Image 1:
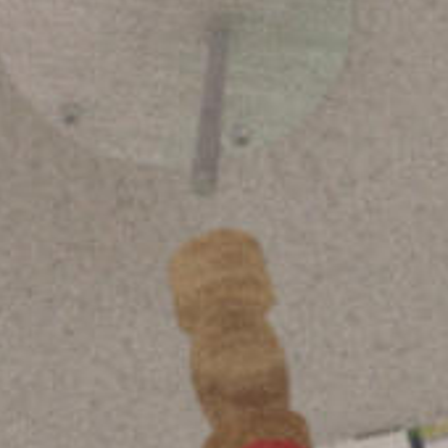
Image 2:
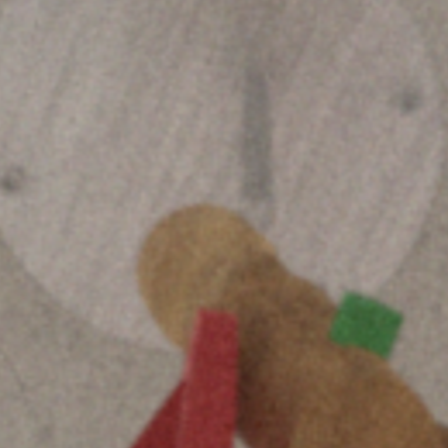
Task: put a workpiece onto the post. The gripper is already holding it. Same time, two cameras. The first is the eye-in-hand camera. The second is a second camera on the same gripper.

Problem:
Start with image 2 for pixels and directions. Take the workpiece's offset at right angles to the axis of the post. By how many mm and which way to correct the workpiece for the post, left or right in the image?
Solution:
7.2 mm right

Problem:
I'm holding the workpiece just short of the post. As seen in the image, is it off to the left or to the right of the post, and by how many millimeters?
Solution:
To the left, 7.2 mm

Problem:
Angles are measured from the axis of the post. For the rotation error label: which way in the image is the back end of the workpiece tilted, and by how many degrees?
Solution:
Right, 16°

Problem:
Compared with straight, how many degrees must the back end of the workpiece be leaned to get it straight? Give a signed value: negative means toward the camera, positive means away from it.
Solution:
+11°

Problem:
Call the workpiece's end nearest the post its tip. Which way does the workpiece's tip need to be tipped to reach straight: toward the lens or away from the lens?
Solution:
Toward the lens, by 11°.

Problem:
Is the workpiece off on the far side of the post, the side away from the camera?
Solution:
No
